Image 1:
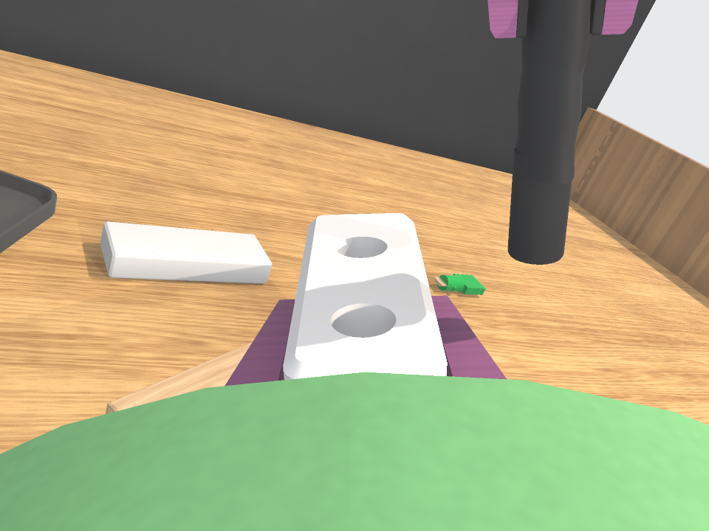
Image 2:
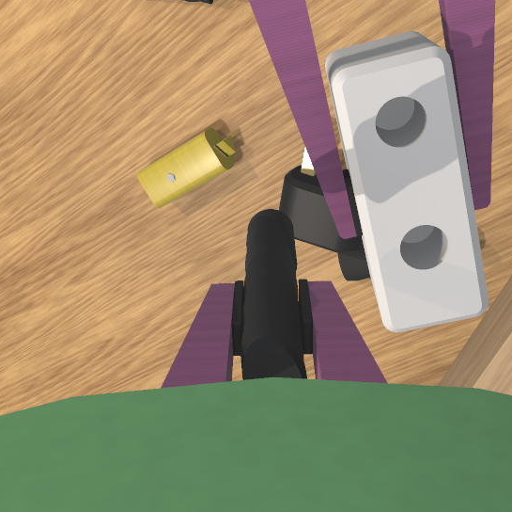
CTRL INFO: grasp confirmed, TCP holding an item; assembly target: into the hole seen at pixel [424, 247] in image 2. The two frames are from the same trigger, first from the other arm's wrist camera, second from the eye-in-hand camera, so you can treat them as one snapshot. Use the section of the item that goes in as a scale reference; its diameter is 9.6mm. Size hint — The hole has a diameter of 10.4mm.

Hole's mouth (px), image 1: (361, 246)
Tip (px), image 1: (535, 253)
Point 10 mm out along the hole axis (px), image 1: (360, 200)
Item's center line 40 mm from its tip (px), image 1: (556, 10)
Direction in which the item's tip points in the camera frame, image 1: [0.05, 0.90, 0.44]
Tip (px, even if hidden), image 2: (270, 229)
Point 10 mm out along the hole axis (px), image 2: (432, 265)
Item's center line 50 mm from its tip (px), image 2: (273, 348)
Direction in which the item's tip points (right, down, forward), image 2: [0.01, -0.37, 0.93]
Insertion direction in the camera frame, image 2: [0.04, -0.37, 0.93]
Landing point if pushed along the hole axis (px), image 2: (270, 223)
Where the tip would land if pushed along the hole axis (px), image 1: (533, 272)
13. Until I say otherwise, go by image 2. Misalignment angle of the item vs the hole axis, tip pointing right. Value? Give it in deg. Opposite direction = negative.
-1
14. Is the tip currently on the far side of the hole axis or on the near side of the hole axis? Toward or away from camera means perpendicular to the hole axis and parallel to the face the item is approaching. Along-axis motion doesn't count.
Near side
